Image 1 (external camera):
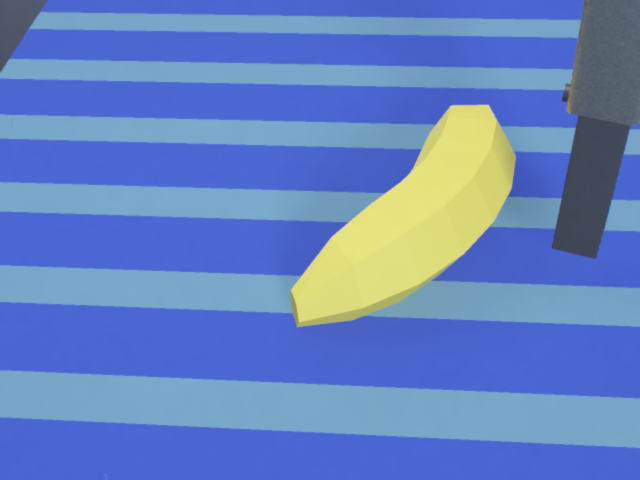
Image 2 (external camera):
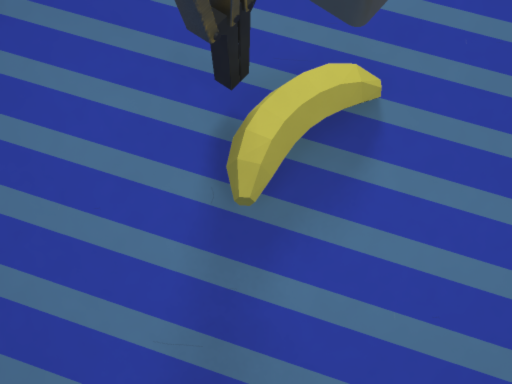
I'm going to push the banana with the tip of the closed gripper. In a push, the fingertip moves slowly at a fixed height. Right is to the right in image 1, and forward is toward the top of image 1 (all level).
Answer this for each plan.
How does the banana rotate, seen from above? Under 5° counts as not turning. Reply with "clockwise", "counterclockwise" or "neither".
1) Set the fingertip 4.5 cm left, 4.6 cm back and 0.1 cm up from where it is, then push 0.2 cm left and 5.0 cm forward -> clockwise
